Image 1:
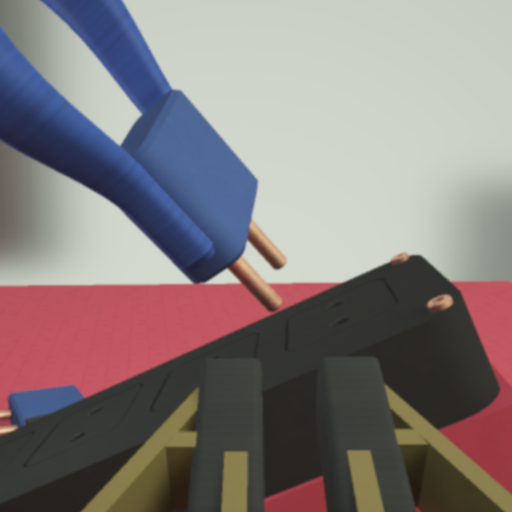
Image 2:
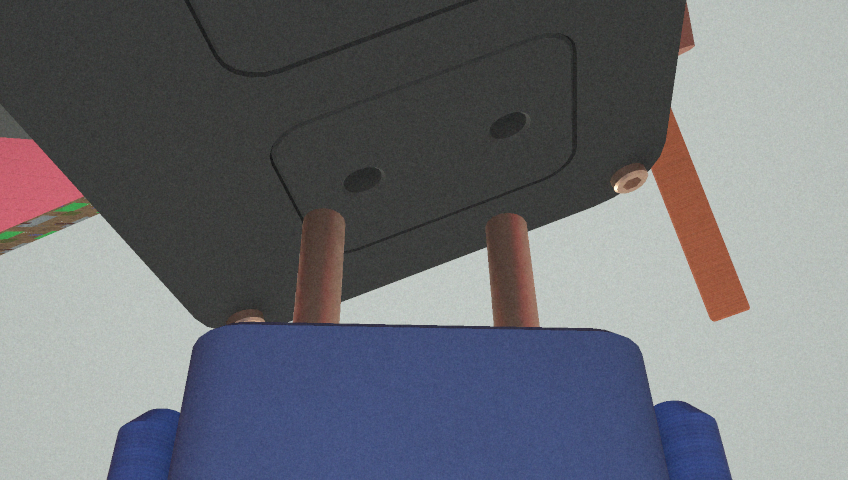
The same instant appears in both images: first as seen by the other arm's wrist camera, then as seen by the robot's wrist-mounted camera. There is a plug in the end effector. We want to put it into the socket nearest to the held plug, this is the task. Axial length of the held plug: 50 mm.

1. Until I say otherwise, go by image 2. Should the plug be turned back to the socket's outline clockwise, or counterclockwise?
counterclockwise
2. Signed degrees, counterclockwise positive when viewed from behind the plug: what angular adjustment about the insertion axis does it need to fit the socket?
+14
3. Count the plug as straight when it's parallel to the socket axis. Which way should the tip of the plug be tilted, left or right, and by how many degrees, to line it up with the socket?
Left, 14 degrees
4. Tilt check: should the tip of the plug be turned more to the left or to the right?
left
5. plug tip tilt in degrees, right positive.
14
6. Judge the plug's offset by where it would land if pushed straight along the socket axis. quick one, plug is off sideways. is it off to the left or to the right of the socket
to the left
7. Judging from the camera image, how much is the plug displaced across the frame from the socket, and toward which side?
5 mm toward the left
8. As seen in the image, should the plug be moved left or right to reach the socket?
Right
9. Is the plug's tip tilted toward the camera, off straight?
No.
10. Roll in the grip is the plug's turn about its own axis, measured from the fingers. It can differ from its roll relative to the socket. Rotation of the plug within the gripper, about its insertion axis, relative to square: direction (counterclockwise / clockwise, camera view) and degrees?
clockwise, 3°
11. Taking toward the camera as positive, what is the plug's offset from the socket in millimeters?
10 mm
